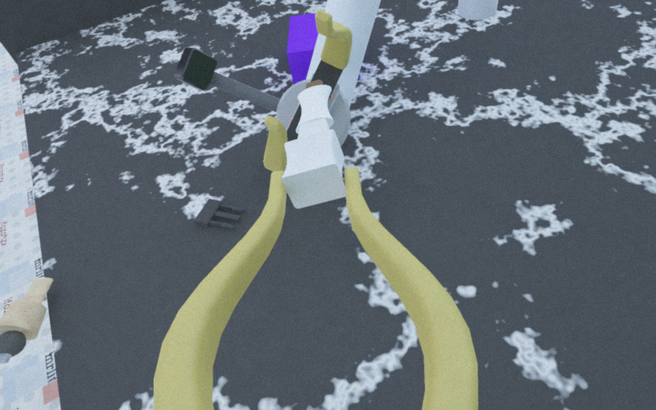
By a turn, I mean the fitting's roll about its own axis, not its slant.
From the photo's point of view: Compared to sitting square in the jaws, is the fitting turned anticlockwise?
Yes
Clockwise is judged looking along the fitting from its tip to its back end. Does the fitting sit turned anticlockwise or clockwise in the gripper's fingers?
Clockwise
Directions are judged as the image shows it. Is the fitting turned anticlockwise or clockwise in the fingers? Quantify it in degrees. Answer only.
Anticlockwise, 15 degrees
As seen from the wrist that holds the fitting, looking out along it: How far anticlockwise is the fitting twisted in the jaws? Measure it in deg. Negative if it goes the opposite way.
15
